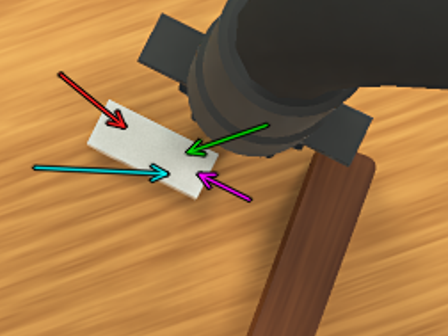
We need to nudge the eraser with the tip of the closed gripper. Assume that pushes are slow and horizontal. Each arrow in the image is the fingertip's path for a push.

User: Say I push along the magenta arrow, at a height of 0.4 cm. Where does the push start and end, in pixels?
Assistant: From (249, 199) to (199, 174)

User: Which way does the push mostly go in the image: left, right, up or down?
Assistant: left

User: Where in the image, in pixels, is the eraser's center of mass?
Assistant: (152, 149)

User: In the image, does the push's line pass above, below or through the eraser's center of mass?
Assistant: Through it

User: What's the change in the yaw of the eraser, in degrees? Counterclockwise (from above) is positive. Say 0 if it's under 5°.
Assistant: 0
